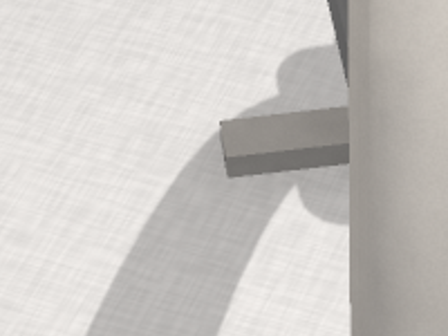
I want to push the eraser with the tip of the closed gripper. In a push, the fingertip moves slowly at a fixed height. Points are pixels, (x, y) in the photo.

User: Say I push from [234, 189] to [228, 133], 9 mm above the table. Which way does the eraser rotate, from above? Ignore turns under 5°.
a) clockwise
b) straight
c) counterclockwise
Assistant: a
